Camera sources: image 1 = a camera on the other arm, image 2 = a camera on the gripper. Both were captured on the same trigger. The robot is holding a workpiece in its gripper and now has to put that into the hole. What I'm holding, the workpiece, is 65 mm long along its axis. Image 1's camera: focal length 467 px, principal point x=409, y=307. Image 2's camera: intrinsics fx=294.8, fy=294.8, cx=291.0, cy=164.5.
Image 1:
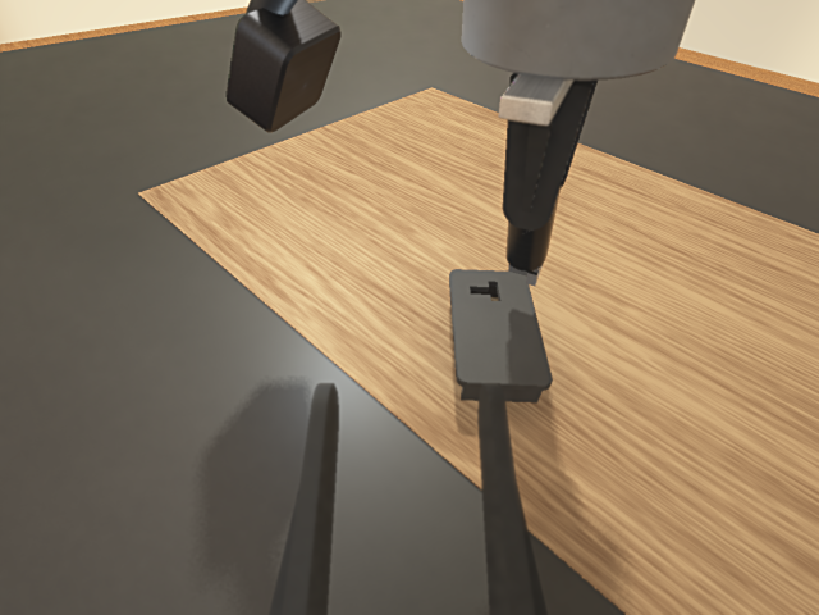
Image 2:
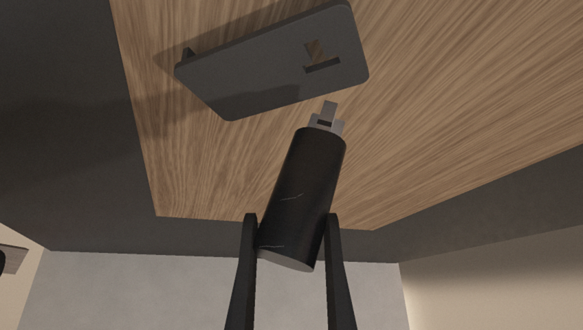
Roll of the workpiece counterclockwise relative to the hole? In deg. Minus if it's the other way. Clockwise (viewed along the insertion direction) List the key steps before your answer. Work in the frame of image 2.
Across its tip, its midline runs from x=313, y=108 to x=345, y=116
Matched to the hole, that would run from x=314, y=113 to x=345, y=112
So it's rolled about 24° clockwise
Final answer: -24
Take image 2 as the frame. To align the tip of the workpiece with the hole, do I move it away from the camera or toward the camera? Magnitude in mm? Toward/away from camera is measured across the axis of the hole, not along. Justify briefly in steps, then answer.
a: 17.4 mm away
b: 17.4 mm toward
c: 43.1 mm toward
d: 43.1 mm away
Image 2: tip at x=329, y=112, hole at x=317, y=55
Image 1: tip at x=524, y=270, hole at x=484, y=290
Let g be the gap along the axis, d the offset away from image 2's camera, and s the offset to the right in image 2
s ≈ 2.9 mm
In image 2 it looks 23.5 mm out along the axis: 0.7 g + 0.72 d - 0.01 s = 23.5
In image 1 it looks 17.5 mm across the axis (right is positive): 1.0 d + 0.02 s = 17.5
Solving: g = 15.7 mm, d = 17.4 mm
Final answer: b
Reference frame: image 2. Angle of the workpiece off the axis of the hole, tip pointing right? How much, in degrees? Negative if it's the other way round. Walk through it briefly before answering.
Tip at x=329, y=112
50 mm back along its center line: x=294, y=219
If it were straight, that would be at x=340, y=228
The difference has a component of 44.3 px left
At about 2.83 px/mm, that's 44.3 / 2.83 = 15.7 mm
Its back end leans asin(15.7 / 50) = 18° that way, so its tip points right
Final answer: 18
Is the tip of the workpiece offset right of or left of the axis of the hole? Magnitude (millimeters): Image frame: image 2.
right, 2.9 mm
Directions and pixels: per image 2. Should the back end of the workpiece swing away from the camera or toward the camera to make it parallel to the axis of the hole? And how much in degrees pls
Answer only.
away, 6°
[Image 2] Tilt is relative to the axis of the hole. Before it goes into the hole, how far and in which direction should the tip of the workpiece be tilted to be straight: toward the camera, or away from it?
6° toward the camera
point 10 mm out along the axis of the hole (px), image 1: x=487, y=276
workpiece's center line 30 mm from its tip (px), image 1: x=529, y=233
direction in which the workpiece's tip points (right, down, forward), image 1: [0.14, 0.48, 0.86]
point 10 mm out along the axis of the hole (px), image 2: x=318, y=74
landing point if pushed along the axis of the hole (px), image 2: x=326, y=84
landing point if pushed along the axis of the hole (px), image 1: x=518, y=293
